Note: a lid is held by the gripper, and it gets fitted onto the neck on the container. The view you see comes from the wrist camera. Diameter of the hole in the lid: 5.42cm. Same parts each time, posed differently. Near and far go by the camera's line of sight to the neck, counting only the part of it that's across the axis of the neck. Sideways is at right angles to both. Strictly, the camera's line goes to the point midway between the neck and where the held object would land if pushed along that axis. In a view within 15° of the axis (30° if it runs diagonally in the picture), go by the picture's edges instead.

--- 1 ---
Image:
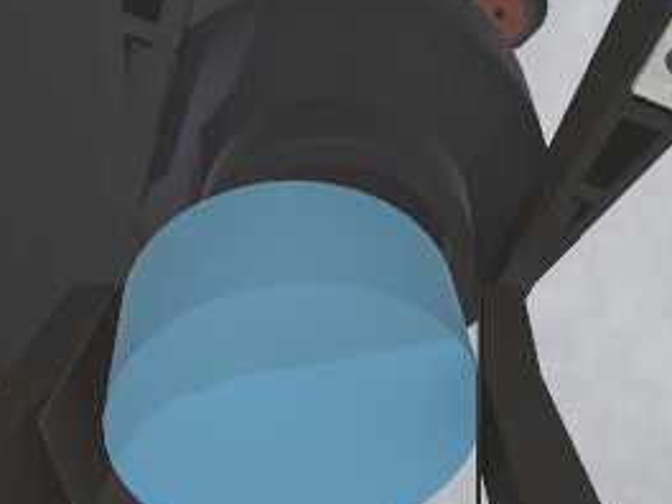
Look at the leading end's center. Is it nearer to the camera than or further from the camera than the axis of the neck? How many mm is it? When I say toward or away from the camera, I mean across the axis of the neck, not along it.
further, 3.1 mm
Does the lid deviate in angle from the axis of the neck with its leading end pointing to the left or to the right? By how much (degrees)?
left, 6 degrees
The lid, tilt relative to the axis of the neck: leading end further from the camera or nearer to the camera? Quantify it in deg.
0 degrees
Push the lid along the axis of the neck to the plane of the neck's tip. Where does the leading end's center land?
(300,275)

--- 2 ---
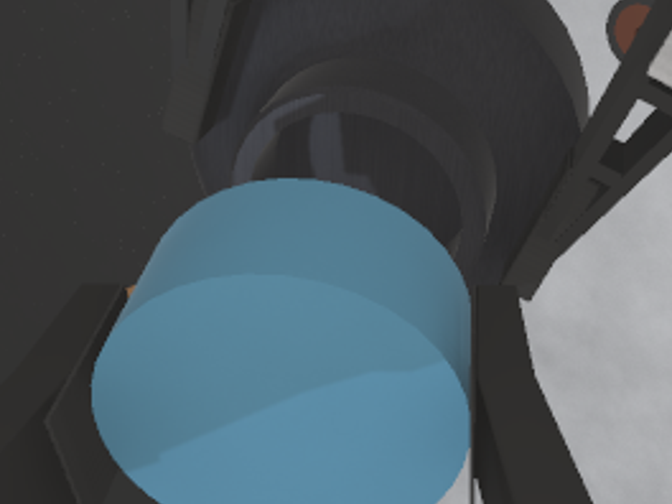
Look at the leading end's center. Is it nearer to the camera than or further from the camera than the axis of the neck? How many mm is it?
further, 4.9 mm
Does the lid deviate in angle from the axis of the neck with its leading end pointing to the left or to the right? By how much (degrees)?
left, 8 degrees
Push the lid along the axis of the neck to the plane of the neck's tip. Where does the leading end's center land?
(354,236)

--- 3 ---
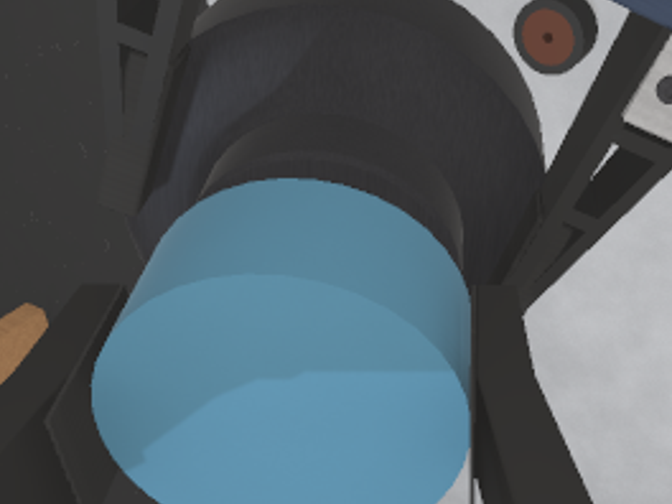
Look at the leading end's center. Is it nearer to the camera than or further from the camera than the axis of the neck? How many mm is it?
0.0 mm
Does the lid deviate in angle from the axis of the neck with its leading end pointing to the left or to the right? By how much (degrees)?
0 degrees
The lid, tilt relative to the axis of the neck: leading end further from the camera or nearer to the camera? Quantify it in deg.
0 degrees
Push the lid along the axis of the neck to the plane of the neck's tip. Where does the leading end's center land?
(321,280)

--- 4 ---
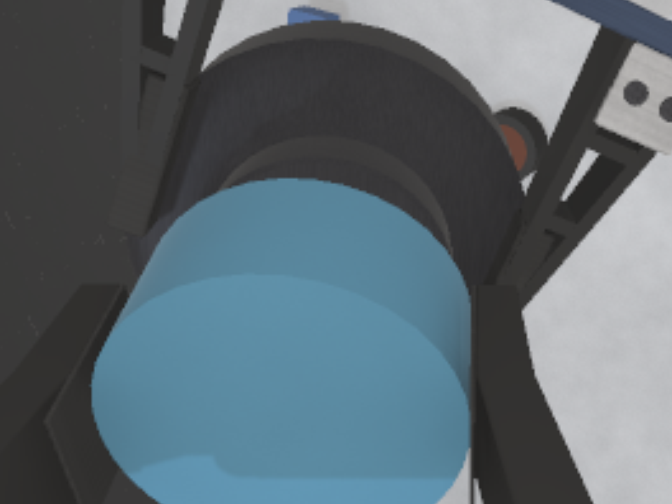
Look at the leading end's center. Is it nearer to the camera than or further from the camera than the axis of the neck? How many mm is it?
nearer, 2.8 mm
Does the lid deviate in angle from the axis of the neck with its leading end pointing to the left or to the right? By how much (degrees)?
right, 1 degree
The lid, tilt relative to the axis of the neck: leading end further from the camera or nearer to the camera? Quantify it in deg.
nearer, 12 degrees
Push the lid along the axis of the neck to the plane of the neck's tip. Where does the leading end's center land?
(322,273)

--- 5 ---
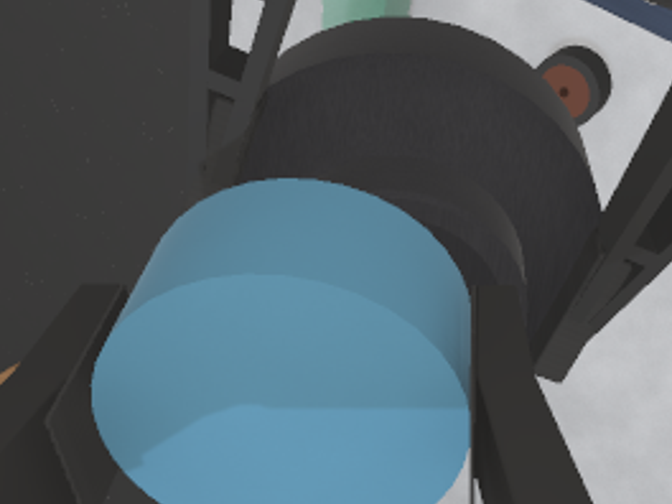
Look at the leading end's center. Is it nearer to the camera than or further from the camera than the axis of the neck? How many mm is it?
nearer, 4.3 mm
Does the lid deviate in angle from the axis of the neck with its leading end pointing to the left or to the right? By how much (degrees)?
0 degrees
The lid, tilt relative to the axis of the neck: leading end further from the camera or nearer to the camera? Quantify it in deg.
nearer, 4 degrees
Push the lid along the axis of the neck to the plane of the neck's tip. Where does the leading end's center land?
(321,283)

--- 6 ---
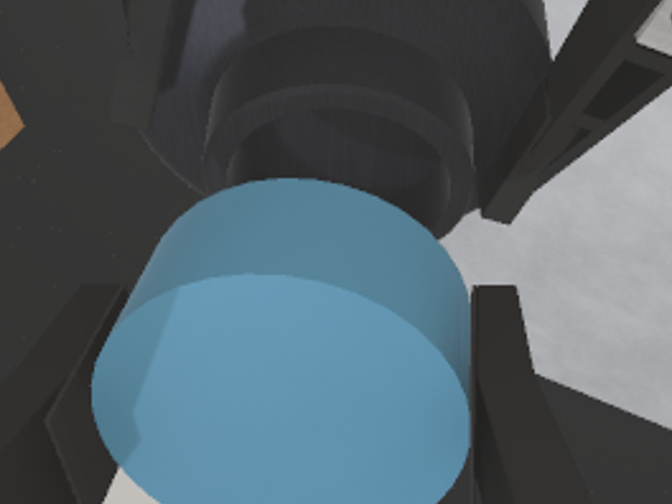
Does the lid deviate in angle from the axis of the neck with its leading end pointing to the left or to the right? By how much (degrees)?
right, 6 degrees
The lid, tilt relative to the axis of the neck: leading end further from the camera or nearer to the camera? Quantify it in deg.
further, 19 degrees
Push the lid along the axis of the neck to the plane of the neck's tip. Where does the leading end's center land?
(319,189)

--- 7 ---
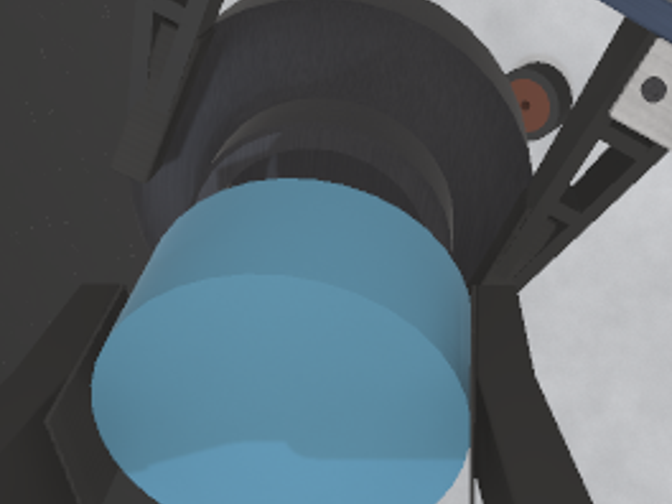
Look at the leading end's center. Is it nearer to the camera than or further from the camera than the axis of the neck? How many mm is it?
further, 0.9 mm
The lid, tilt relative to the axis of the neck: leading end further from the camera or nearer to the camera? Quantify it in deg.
nearer, 6 degrees
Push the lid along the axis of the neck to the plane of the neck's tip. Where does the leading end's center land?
(329,259)

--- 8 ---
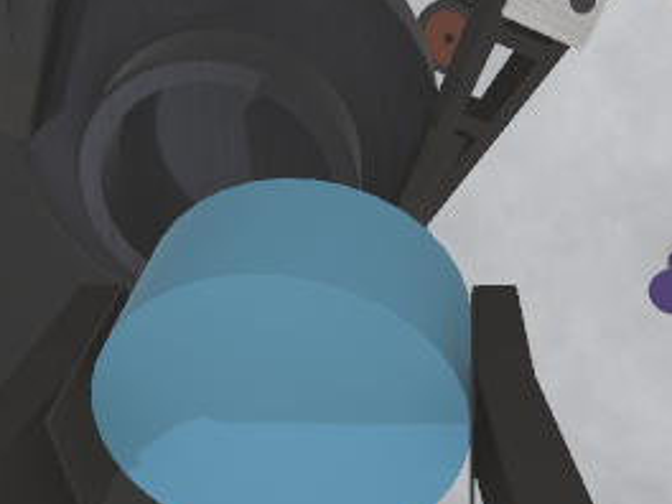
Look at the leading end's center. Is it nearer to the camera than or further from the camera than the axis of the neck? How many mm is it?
further, 7.8 mm
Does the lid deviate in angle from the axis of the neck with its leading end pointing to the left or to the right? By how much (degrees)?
right, 4 degrees
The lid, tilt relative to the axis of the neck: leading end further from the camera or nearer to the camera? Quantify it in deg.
nearer, 5 degrees
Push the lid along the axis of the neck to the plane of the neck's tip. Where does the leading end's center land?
(319,251)
